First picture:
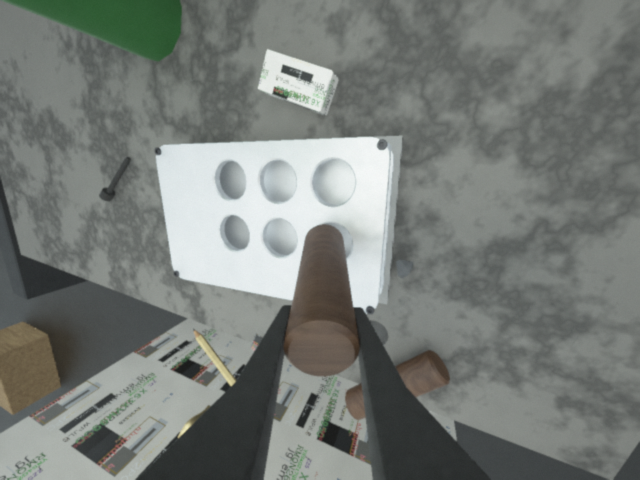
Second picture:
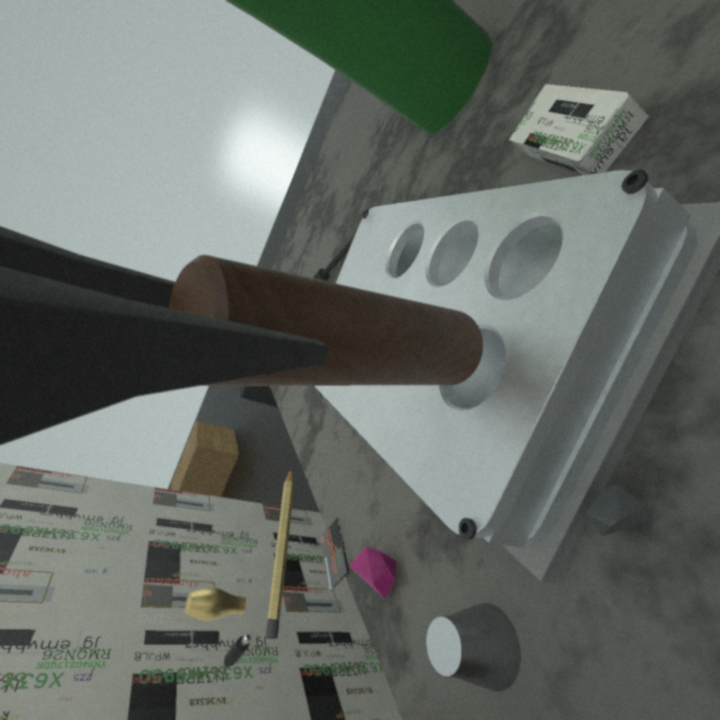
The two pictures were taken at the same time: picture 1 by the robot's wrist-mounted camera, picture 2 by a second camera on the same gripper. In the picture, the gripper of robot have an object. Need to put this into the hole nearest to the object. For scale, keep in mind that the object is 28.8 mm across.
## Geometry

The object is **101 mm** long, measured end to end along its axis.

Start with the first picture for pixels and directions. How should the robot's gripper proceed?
Swing the object's tail end 19 deg to the left and 10 deg toward the top of the picture, pivoting on its leading end. Shift the object 2.1 mm to the right and 4.1 mm toward the bottom of the picture. Then push it straight in.
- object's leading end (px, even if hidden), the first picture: (324, 241)
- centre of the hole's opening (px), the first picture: (330, 243)
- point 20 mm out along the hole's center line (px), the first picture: (322, 250)
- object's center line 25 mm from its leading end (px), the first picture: (323, 257)
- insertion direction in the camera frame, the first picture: [0.35, -0.25, 0.90]
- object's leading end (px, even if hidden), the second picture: (451, 348)
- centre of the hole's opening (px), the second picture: (469, 367)
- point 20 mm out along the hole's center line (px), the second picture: (430, 350)
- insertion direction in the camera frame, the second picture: [0.84, 0.29, 0.46]
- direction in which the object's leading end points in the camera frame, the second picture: [0.72, 0.02, 0.70]
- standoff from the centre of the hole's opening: 9.9 mm
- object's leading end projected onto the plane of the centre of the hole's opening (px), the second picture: (470, 356)
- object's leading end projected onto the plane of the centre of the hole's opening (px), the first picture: (328, 238)
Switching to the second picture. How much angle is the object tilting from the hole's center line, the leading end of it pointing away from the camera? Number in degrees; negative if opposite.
19
